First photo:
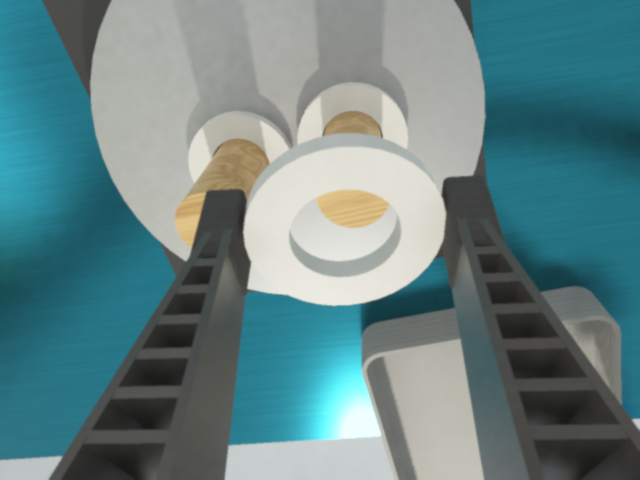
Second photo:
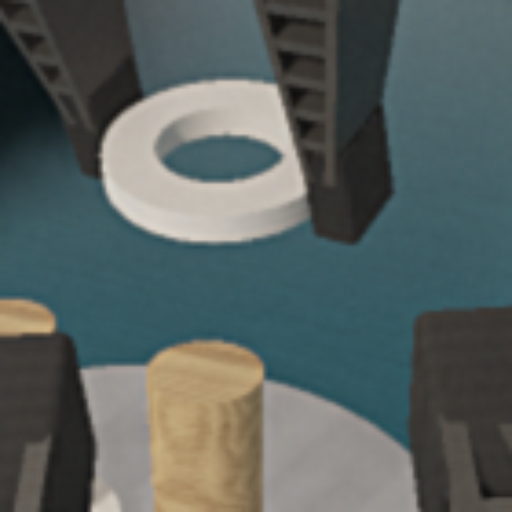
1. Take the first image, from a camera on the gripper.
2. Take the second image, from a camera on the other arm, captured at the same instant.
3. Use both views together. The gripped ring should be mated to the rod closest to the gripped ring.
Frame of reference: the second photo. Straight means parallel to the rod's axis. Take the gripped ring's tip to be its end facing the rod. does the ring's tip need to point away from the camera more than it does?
no
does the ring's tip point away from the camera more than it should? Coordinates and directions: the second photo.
yes
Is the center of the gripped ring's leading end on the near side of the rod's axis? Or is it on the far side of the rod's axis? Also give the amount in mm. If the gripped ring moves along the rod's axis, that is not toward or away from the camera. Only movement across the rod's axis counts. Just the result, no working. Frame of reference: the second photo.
Far side, 10.8 mm
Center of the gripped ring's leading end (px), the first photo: x=342, y=220
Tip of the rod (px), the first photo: x=353, y=195
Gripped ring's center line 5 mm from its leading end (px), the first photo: x=344, y=233
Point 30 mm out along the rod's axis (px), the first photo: x=354, y=241
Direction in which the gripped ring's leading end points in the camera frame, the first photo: [-0.05, -0.64, 0.77]
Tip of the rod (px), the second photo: x=204, y=371
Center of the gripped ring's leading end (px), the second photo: x=222, y=171
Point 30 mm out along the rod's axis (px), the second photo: x=201, y=239
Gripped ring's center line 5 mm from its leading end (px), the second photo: x=222, y=149
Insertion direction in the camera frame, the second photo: [0.03, 0.81, 0.59]
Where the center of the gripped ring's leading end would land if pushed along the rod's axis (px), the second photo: x=225, y=344
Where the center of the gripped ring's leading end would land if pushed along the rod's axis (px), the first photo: x=344, y=162
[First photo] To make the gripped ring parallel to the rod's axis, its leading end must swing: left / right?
Right
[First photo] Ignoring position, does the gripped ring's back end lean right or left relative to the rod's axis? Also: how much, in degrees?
Right, 6°
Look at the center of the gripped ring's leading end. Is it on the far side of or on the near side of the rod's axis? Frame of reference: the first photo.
Near side
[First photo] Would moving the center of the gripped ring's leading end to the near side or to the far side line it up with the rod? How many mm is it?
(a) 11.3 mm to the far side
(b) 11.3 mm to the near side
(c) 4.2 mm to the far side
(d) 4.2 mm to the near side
a
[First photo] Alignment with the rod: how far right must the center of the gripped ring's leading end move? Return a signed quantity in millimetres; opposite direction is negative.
3.0
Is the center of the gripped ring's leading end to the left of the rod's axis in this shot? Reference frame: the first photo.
Yes
